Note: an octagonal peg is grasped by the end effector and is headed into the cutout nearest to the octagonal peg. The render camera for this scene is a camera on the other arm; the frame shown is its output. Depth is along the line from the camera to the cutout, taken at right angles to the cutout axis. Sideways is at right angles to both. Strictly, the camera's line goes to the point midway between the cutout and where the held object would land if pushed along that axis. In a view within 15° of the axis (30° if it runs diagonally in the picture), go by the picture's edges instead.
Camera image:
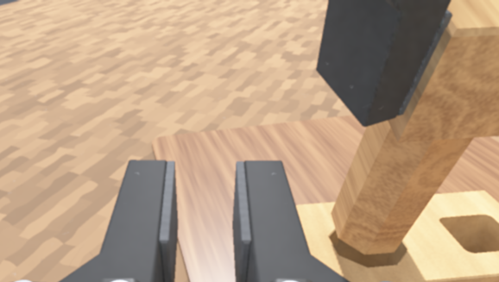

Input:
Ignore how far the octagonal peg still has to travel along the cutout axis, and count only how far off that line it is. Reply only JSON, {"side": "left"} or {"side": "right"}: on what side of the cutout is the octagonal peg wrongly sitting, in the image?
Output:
{"side": "left"}
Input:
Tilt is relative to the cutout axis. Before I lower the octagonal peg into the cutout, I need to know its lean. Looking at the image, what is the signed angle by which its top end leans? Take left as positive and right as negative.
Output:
-10°
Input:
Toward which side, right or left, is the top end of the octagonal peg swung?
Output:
right
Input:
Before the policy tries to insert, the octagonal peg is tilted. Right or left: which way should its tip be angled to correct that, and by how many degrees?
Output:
Right, 10 degrees
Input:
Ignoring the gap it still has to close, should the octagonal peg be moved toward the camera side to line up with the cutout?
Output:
Yes
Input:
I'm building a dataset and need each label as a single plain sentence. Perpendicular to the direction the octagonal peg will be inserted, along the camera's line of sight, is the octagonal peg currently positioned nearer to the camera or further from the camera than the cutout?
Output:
It is positioned further from the camera.
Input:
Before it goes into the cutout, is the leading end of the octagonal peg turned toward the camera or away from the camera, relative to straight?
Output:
away
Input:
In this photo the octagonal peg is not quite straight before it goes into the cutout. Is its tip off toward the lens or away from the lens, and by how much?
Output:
Away from the lens, 18°
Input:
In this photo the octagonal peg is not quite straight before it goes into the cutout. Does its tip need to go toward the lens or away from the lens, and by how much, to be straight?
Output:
Toward the lens, 18°
